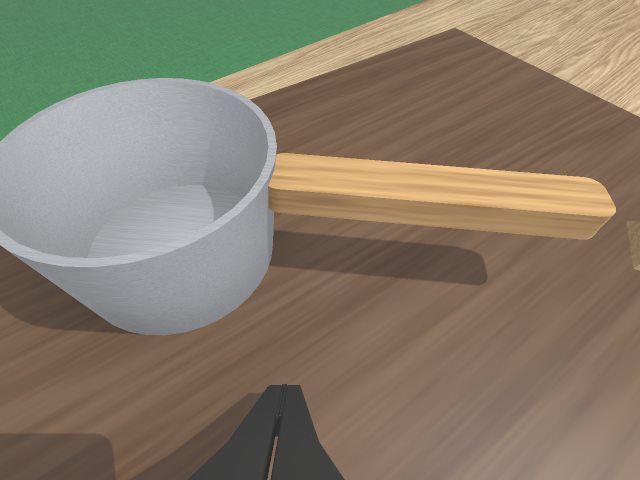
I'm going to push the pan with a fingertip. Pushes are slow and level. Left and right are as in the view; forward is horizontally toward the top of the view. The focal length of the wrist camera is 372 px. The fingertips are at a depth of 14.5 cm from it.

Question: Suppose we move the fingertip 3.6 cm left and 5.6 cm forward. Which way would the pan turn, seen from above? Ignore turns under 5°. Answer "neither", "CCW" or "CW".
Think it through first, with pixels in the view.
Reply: The push goes from (284, 392) to (215, 271).
In the view, it goes mostly up.
The center of mass is at (185, 216). Projected to the push's height, it's at (192, 233).
The push's line passes through the center of mass.
Pushing up, through the center of mass, slides it with almost no turn.
Answer: neither
